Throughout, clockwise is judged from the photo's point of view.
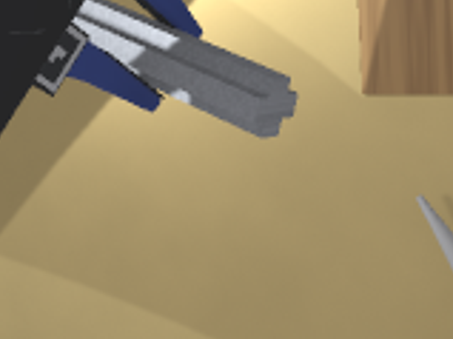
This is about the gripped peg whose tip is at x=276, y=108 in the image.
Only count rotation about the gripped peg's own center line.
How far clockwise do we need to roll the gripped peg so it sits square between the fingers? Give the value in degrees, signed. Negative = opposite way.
31
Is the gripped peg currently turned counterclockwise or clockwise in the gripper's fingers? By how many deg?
Counterclockwise, 31 deg
